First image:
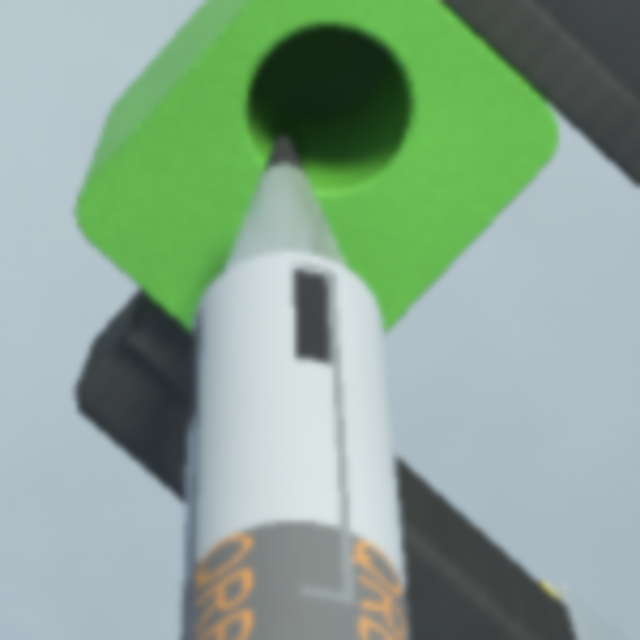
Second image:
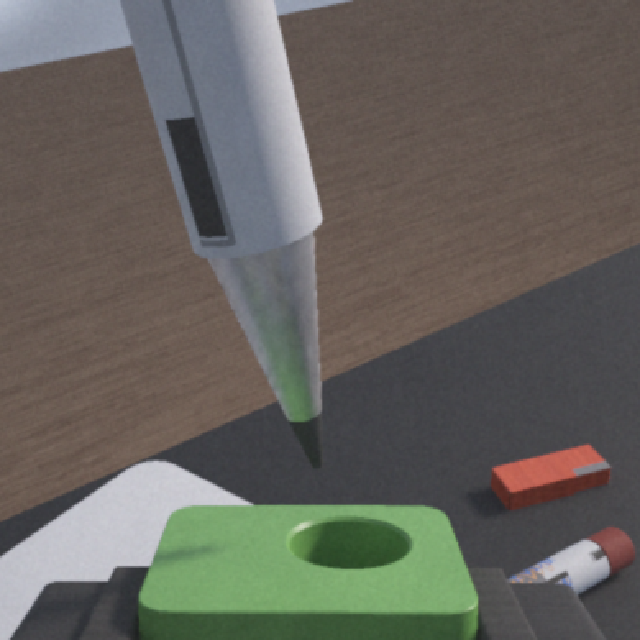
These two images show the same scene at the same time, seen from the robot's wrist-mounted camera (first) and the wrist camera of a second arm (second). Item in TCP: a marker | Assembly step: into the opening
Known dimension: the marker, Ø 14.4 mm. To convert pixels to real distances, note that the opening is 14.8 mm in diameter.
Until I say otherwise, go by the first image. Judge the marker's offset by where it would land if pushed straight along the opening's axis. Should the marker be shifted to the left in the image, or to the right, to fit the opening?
It should be shifted to the right.
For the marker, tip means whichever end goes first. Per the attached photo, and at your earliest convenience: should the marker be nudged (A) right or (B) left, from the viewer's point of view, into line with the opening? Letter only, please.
A
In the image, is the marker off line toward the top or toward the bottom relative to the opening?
Toward the bottom
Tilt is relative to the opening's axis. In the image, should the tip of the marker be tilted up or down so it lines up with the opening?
down
